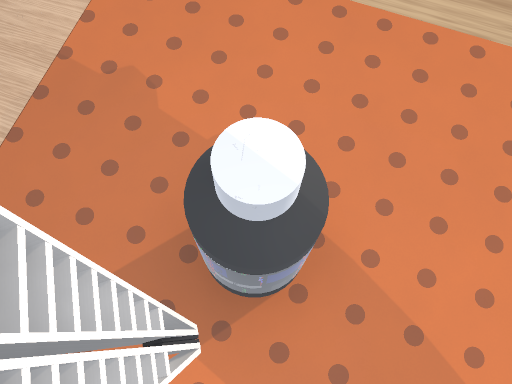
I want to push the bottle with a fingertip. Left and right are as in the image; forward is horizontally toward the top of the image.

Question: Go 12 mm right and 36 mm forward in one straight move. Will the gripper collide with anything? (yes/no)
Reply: yes
